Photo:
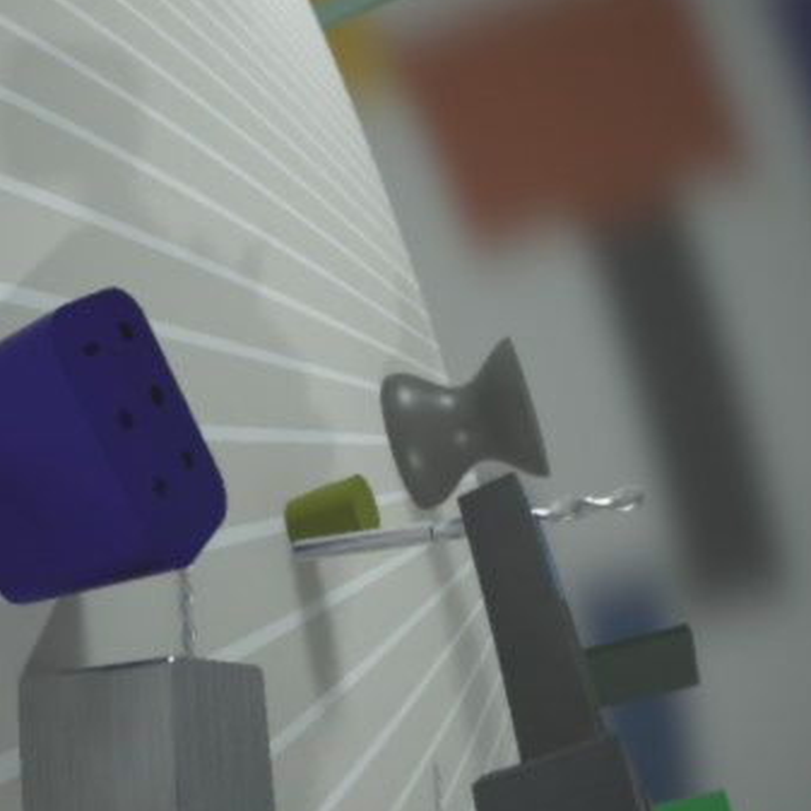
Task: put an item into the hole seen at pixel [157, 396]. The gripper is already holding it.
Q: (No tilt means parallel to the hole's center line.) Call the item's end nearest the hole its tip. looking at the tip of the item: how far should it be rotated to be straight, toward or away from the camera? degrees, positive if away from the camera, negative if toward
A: -11°

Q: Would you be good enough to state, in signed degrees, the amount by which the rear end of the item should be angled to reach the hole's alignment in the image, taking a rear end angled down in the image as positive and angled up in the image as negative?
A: -3°

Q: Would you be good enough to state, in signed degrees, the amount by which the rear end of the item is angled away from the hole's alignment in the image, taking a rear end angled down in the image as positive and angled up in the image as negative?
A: +3°

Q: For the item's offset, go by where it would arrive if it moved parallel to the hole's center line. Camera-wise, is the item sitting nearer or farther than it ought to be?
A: farther

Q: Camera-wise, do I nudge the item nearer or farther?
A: nearer

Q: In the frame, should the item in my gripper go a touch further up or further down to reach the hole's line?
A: up

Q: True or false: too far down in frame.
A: True
